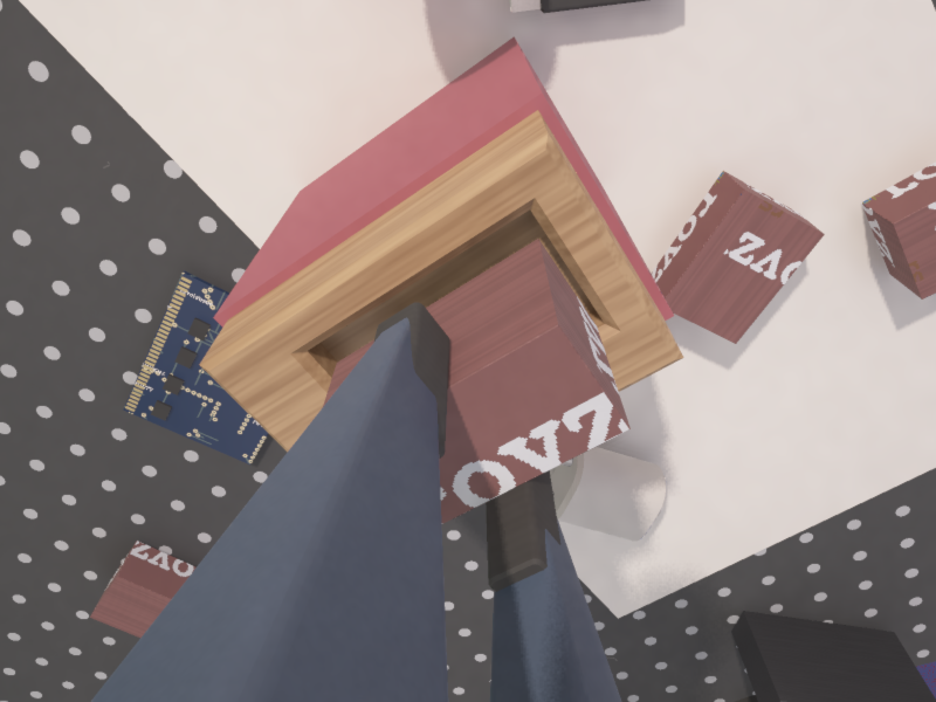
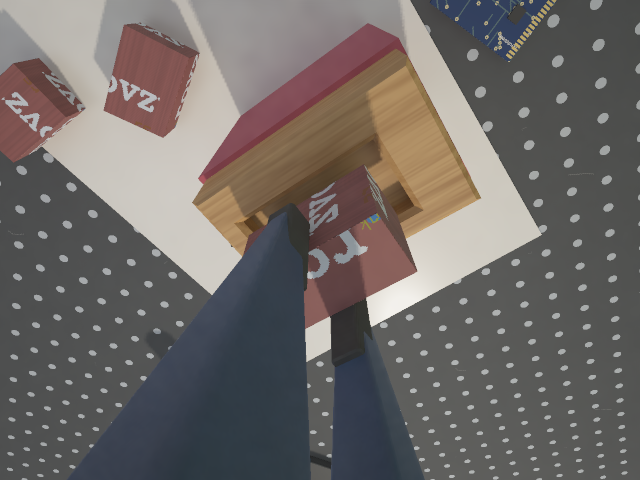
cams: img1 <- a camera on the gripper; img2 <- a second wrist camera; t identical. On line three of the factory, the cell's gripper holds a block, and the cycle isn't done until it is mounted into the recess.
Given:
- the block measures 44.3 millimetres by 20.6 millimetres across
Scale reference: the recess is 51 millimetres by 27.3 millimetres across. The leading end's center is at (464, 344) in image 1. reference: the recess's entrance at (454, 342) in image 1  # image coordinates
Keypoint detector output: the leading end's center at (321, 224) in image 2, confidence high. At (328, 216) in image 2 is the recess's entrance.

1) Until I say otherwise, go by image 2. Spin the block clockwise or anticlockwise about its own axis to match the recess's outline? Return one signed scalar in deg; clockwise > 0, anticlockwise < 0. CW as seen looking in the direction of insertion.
0
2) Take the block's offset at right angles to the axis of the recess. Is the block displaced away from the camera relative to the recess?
Yes
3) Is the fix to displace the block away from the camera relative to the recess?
No
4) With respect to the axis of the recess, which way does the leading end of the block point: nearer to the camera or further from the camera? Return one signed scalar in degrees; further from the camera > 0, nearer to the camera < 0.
0
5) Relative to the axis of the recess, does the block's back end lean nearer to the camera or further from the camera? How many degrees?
0°
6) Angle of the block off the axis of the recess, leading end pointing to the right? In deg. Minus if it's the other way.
0
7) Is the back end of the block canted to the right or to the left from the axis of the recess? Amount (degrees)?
0°
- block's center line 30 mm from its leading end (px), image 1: (463, 444)
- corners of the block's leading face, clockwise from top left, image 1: (337, 362), (538, 238), (596, 326), (402, 435)
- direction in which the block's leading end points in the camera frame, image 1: [0.00, -0.50, 0.87]
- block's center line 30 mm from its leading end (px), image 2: (322, 280)
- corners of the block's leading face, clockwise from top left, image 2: (248, 234), (363, 163), (396, 214), (286, 276)
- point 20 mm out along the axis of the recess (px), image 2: (329, 249)
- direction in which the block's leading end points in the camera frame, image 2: [0.00, -0.50, 0.87]
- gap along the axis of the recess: 3.1 mm
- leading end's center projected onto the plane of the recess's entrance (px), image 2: (321, 220)
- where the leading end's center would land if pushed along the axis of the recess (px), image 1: (465, 336)
